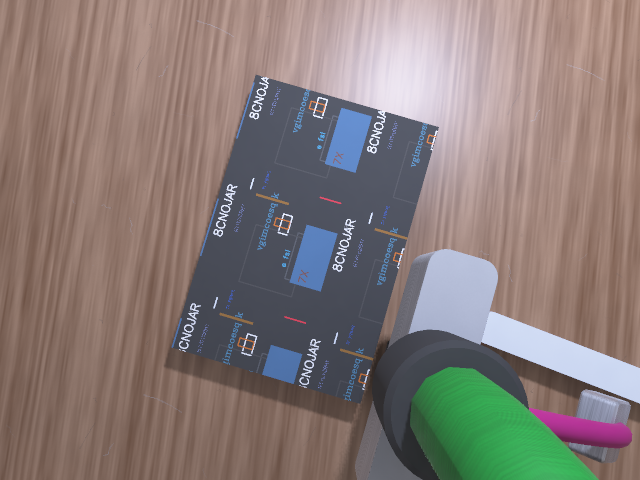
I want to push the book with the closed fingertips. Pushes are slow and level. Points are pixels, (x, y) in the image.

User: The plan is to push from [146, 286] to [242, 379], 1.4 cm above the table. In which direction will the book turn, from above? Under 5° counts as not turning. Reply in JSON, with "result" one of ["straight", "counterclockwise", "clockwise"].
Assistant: {"result": "counterclockwise"}
